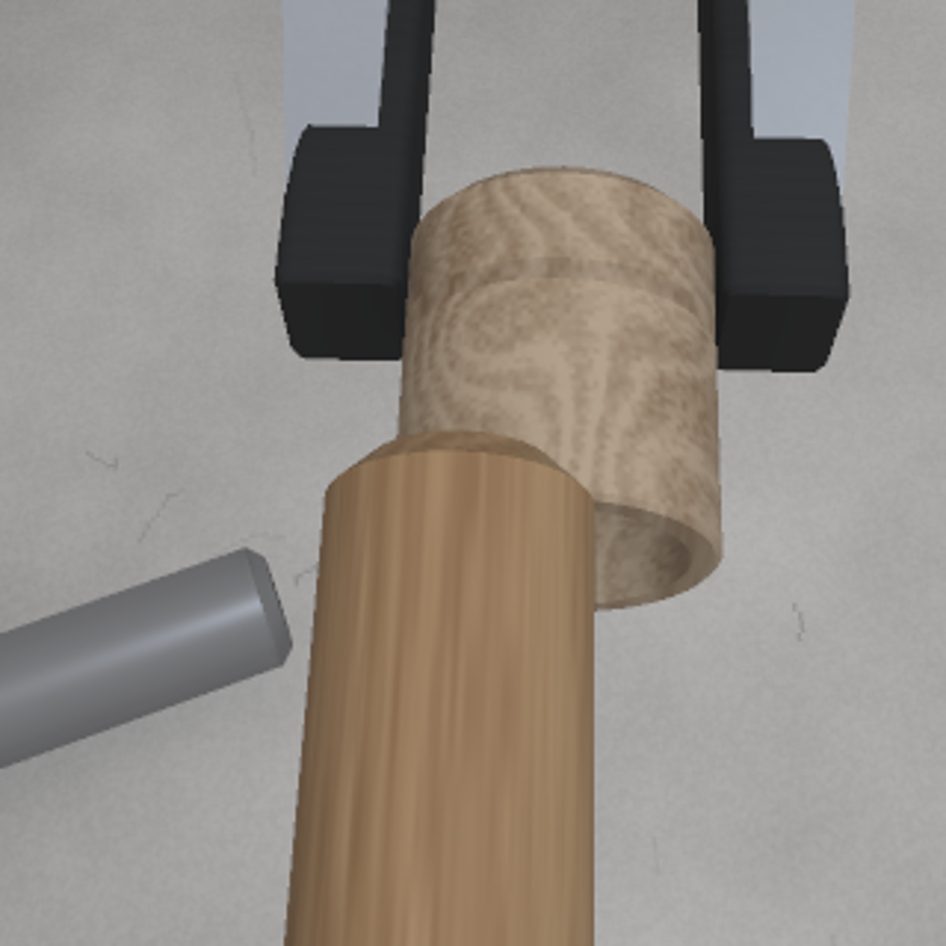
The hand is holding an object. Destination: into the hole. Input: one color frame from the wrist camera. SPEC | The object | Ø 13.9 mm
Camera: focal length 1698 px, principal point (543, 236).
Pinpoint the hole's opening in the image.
(555, 559)
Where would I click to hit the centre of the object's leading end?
(461, 470)
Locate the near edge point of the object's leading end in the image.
(460, 430)
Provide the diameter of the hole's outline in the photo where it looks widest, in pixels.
271 px
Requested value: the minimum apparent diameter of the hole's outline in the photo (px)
95 px
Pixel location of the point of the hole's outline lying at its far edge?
(550, 604)
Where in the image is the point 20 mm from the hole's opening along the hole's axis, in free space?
(547, 890)
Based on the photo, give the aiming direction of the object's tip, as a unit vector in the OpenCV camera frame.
[0.02, -0.86, 0.52]
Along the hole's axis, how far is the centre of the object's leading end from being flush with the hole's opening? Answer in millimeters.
3 mm
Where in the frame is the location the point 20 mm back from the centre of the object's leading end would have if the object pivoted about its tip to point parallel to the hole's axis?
(440, 874)
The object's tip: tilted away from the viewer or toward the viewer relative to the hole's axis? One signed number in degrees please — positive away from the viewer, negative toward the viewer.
0
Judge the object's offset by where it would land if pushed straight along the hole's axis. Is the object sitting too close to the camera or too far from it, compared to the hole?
Too close
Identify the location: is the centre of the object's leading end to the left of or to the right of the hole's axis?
Left
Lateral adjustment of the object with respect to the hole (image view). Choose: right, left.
Right
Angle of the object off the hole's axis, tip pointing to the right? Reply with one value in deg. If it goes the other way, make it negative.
0
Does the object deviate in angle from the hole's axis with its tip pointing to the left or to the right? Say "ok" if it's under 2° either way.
ok
